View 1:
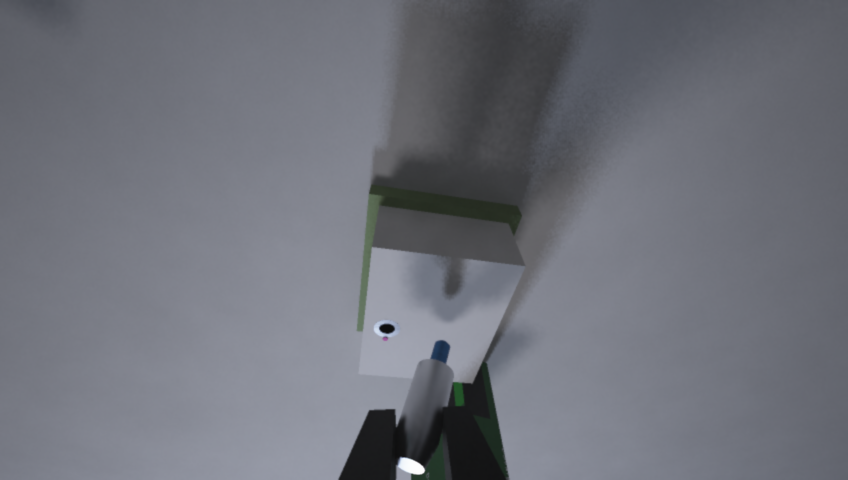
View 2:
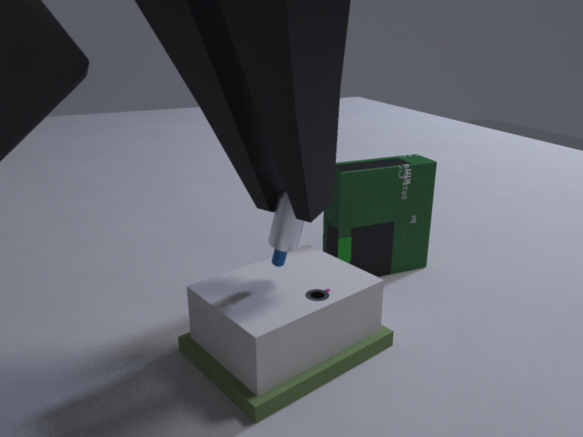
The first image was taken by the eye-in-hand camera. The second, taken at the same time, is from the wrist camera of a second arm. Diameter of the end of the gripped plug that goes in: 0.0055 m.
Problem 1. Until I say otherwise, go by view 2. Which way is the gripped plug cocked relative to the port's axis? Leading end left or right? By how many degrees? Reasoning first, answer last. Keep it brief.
Leading end at (277, 263)
20 mm back along its center line: (287, 224)
If it were straight, that would be at (277, 219)
The difference has a component of 10.8 px right
At about 2.5 px/mm, that's 10.8 / 2.5 = 4.3 mm
Its back end leans asin(4.3 / 20) = 12° that way, so its leading end points left
=> 12° left
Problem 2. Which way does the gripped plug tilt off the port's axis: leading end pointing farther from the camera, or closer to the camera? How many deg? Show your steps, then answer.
If it were straight, the gripped plug would be seen about 64° from end-on
It's seen about 54° from end-on
Its back end leans 64 - 54 = 10° closer to the camera, so its leading end points farther from the camera
=> 10° farther
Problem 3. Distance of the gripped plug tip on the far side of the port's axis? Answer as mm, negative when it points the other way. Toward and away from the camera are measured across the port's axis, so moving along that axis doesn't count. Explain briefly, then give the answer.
View 2: leading end at (277, 263), port at (317, 295)
View 1: leading end at (443, 343), port at (387, 328)
Let g be the gap along the axis, d the offset away from view 2's camera, and s the offset to the right in view 2
s ≈ -16.2 mm
In view 2 it looks 12.4 mm out along the axis: 0.87 g + 0.49 d + 0.02 s = 12.4
In view 1 it looks 19.7 mm across the axis (right is positive): 0.73 d - 0.69 s = 19.7
Solving: g = 8.1 mm, d = 11.7 mm
=> 11.7
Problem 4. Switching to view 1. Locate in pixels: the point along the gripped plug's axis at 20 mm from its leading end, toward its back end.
(428, 397)
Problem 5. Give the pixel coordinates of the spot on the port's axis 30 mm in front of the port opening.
(380, 409)
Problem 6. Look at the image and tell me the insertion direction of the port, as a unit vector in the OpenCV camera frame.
[-0.02, -0.59, 0.81]
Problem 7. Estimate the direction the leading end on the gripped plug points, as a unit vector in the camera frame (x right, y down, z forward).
[0.27, -0.56, 0.78]
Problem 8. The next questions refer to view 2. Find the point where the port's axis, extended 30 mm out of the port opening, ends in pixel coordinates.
(318, 225)
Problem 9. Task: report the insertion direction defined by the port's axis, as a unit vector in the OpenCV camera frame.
[0.00, 0.93, 0.36]
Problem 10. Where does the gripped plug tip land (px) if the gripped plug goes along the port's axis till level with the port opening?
(277, 281)
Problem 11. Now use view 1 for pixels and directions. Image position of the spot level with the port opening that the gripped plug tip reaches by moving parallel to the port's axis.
(441, 325)
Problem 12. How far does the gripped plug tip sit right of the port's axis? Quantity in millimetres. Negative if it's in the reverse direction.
19.9
